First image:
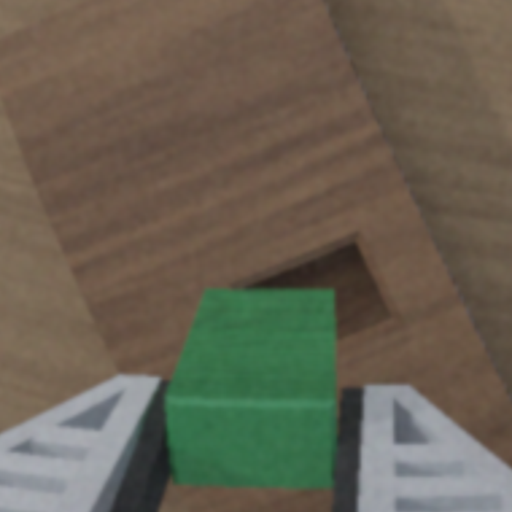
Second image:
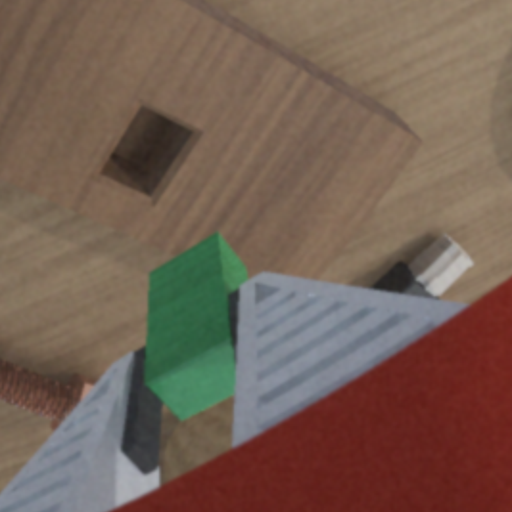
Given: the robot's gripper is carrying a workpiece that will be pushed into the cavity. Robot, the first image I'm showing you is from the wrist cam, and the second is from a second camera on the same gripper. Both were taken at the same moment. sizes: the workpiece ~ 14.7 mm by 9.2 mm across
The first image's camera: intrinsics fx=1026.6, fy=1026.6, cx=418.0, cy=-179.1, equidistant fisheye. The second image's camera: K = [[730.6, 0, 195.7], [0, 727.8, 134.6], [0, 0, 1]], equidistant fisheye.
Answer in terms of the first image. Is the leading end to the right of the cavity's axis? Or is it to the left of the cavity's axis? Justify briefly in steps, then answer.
Leading end at (271,324), cavity at (317,305)
Gap along the axis ≈ 38.4 mm
Pushed straight in, it lands at (300,268)
Its miss has a component of 16.8 px to the left
Scale that way ≈ 6.58 px/mm
Offset = 16.8 / 6.58 = 2.6 mm
Final answer: left
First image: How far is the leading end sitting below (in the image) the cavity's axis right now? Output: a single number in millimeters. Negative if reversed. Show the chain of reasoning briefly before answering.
Leading end at (271,324), cavity at (317,305)
Gap along the axis ≈ 38.4 mm
Pushed straight in, it lands at (300,268)
Its miss has a component of 36.8 px toward the top of the picture
Scale that way ≈ 6.26 px/mm
Offset = 36.8 / 6.26 = 5.9 mm
Final answer: -5.9
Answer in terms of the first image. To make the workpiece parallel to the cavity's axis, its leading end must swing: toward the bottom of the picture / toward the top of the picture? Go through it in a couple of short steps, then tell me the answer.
Leading end at (271,324)
30 mm back along its center line: (253,439)
If it were straight, that would be at (232,399)
The difference has a component of 40.0 px toward the bottom of the picture
At about 10.28 px/mm, that's 40.0 / 10.28 = 3.9 mm
Its tail end leans asin(3.9 / 30) = 7° that way, so its leading end points toward the top of the picture
Final answer: down
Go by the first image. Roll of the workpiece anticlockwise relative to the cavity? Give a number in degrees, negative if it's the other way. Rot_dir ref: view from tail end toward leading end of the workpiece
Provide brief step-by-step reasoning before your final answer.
Across its leading end, its midline runs from (212,323) to (330,324)
Matched to the cavity, that would run from (218,344) to (324,303)
So it's rolled about 24° clockwise
Final answer: -24
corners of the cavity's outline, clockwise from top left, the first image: (242,289), (355,242), (392,319), (279,365)
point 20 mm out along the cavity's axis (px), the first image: (306,336)
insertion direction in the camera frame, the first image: [-0.03, 0.25, 0.97]
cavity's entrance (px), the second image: (146,155)
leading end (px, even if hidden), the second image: (197,268)
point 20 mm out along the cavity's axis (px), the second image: (156,201)
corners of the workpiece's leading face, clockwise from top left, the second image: (153,271), (216,233), (241,265), (179,301)
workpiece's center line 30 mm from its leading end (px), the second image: (204,376)
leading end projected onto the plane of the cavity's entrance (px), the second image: (171,167)
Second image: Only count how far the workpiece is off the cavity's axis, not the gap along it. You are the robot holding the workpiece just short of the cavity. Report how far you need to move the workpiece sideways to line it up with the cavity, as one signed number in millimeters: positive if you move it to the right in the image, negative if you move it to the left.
-4.7 mm
